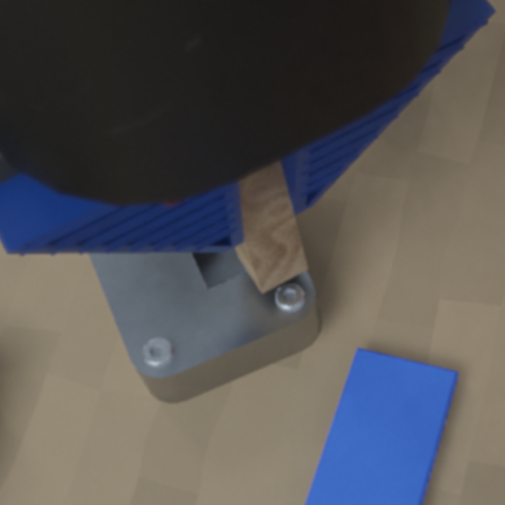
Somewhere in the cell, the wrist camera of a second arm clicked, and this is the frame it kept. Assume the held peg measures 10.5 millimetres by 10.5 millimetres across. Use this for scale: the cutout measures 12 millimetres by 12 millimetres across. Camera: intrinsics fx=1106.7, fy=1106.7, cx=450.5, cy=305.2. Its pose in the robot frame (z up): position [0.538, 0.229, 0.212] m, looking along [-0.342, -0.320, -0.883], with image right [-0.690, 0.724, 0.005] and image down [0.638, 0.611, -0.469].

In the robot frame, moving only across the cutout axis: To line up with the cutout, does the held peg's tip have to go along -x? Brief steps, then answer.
Move right ≈ -9.0 mm, along [-0.89, 0.45, 0.00]
Move farther from the camera ≈ 8.1 mm, along [-0.45, -0.89, 0.00]
x: -9.0 × -0.89 + 8.1 × -0.45 = 4.4 mm
Answer: no
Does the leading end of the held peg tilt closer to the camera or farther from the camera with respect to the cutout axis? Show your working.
If it were straight, the held peg would be seen about 31° from end-on
It's seen about 33° from end-on
Its top leans 33 - 31 = 2° farther from the camera, so its leading end points closer to the camera
Answer: closer
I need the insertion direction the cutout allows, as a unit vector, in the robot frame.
[0.00, 0.00, -1.00]
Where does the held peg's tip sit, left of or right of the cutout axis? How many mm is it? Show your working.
Leading end at (273, 262), cutout at (223, 253)
Gap along the axis ≈ 4.3 mm
Pushed straight in, it lands at (275, 273)
Its miss has a component of 43.9 px right
Scale that way ≈ 4.88 px/mm
Offset = 43.9 / 4.88 = 9.0 mm
Answer: 9.0 mm right
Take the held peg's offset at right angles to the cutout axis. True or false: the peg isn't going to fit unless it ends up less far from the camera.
False
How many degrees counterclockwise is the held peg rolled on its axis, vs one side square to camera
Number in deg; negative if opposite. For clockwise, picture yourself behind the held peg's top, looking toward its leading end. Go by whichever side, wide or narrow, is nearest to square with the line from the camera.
14
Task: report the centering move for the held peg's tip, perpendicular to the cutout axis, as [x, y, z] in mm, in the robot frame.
[4.4, -11.3, 0.0]
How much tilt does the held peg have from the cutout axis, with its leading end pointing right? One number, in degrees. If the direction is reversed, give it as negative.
1
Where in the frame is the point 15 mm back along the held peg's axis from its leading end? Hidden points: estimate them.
(260, 221)
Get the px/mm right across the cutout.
4.9
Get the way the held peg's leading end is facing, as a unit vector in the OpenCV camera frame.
[0.02, 0.49, 0.87]
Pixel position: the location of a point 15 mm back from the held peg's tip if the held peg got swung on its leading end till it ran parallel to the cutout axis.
(262, 223)
